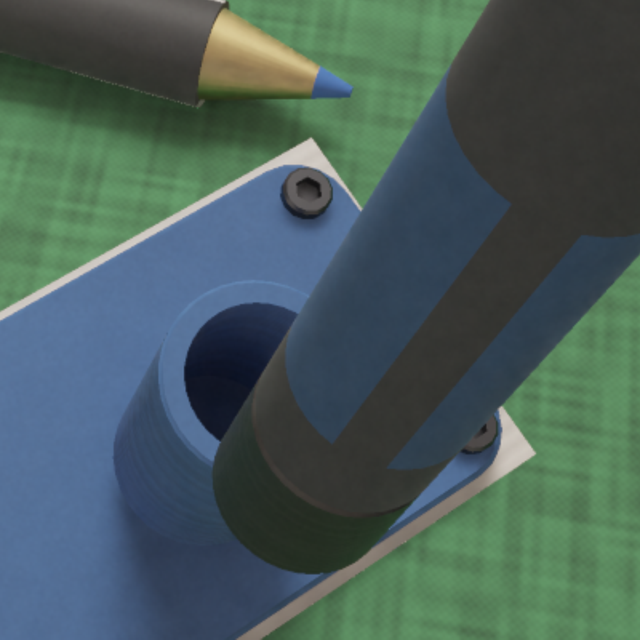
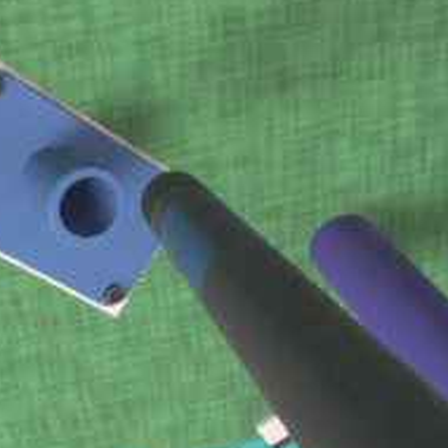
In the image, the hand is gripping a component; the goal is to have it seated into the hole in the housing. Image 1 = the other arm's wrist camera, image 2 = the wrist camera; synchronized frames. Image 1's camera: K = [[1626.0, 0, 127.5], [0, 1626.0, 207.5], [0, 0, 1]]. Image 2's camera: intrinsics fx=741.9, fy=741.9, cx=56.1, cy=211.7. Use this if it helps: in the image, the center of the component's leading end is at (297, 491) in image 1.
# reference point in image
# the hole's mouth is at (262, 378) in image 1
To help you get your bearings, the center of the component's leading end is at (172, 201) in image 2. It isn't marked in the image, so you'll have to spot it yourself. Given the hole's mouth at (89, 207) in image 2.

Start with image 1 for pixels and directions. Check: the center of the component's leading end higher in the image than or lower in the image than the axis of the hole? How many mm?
lower, 15.4 mm

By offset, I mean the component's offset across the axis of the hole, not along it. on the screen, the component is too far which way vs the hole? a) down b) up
a

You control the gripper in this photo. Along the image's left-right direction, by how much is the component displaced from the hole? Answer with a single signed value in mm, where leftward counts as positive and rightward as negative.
+1.6 mm

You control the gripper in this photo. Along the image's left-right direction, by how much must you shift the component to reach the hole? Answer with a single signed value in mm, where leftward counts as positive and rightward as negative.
-1.6 mm

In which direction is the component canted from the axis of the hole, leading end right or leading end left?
left

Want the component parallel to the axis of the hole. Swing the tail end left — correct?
yes

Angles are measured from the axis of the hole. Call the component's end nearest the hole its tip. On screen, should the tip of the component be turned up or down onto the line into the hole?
up

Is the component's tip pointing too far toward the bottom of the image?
Yes

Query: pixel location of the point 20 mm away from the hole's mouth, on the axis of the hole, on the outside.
(312, 316)

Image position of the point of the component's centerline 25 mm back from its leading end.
(396, 358)

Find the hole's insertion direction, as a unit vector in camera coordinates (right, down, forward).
[-0.14, 0.37, 0.92]

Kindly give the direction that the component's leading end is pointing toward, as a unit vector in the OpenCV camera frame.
[-0.21, 0.53, 0.82]

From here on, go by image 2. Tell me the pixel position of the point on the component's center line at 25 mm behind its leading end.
(200, 233)

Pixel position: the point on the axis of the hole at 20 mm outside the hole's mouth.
(115, 228)

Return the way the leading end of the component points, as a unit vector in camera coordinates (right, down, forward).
[-0.07, -0.27, 0.96]

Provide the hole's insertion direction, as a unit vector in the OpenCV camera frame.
[-0.27, -0.24, 0.93]

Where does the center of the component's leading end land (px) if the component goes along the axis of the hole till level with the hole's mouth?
(143, 185)

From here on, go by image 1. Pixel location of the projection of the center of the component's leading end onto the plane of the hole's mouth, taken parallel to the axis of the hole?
(251, 531)
